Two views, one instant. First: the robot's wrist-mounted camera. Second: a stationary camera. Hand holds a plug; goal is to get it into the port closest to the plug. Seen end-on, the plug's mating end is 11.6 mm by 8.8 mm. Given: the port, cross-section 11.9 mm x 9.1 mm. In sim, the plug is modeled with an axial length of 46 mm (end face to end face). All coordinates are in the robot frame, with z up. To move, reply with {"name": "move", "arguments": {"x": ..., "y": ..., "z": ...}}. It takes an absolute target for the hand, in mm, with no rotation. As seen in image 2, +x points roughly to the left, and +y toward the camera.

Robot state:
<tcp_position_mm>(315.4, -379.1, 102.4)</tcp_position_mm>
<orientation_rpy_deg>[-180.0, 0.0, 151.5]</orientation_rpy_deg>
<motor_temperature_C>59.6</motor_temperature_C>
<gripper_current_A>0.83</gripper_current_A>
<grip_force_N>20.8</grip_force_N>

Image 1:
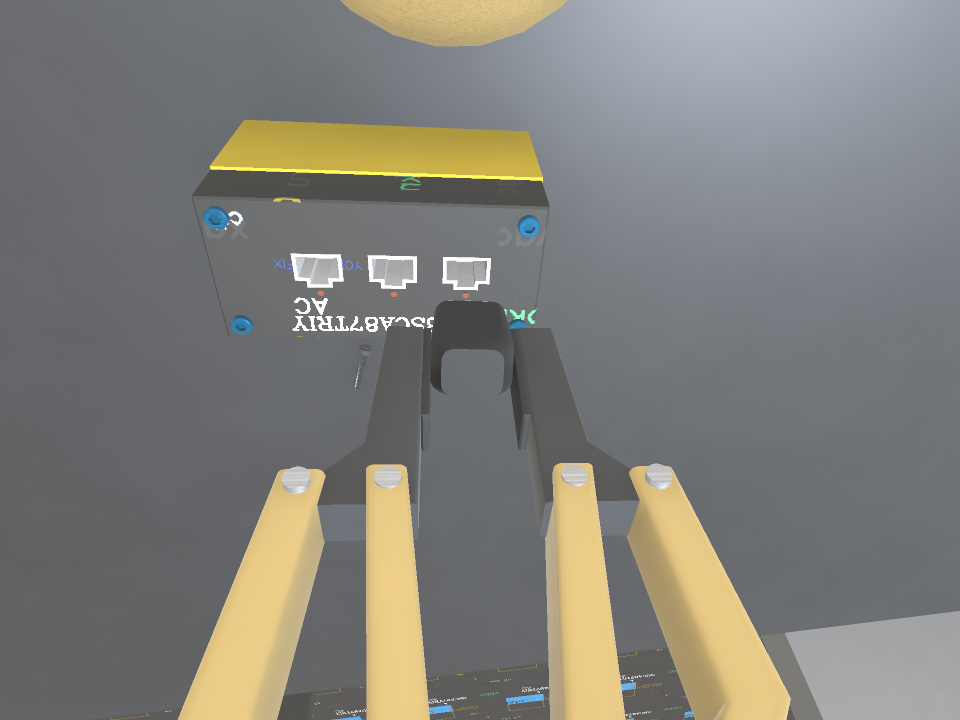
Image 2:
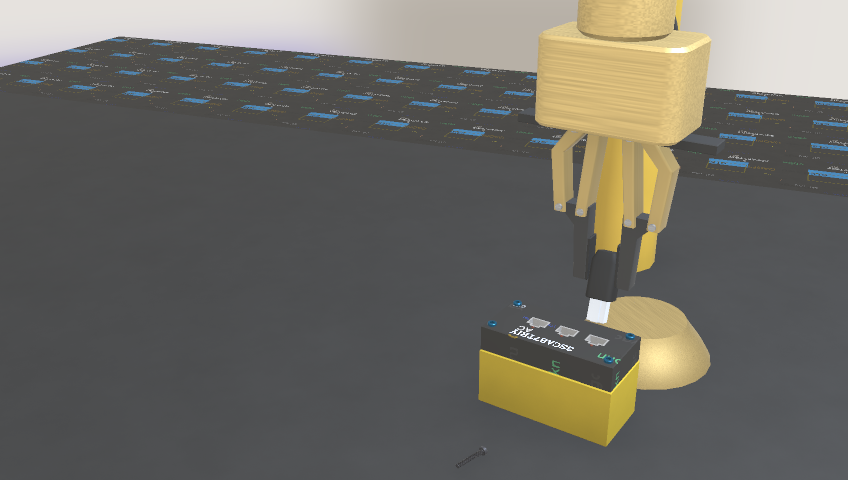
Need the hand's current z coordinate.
102.4

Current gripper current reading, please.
0.83 A
